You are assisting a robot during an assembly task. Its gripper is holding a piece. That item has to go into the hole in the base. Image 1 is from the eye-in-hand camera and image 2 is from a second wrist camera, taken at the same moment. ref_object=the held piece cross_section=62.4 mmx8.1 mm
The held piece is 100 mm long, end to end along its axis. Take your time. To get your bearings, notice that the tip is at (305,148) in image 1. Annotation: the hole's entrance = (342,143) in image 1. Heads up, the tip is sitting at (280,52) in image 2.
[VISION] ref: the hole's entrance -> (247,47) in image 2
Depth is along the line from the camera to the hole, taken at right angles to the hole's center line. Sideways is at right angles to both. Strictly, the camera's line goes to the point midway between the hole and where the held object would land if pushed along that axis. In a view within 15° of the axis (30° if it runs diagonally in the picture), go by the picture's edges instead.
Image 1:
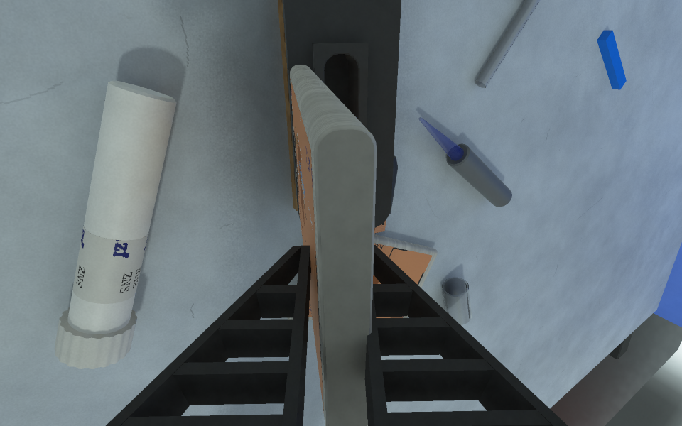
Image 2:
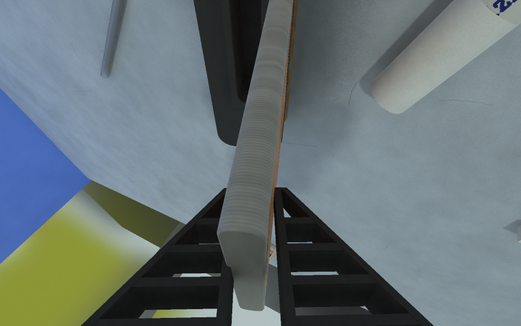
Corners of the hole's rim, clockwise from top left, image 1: (323,54), (358,54), (357,215), (328,217)
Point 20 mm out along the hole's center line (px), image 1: (351,157)
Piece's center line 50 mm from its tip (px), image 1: (316,198)
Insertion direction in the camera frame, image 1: [-0.16, -0.43, 0.89]
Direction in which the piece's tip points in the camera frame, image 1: [-0.16, -0.43, 0.89]
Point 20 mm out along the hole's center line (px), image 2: (240,73)
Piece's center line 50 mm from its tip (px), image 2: (269,132)
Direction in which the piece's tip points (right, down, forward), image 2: [0.12, -0.79, 0.61]
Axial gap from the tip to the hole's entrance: 2.7 mm
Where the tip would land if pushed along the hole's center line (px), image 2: (280,48)
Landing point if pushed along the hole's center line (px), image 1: (304,146)

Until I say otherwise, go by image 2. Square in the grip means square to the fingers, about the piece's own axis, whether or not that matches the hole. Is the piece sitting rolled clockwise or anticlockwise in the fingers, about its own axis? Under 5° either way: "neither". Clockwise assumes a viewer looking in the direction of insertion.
neither

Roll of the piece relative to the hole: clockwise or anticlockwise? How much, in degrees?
0°

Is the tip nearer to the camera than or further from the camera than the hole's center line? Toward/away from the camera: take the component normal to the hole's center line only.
Nearer

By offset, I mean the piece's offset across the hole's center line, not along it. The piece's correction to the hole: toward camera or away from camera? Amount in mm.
Away from camera, 3.4 mm.

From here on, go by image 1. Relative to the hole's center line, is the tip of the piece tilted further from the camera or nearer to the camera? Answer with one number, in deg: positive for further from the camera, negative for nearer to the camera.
0
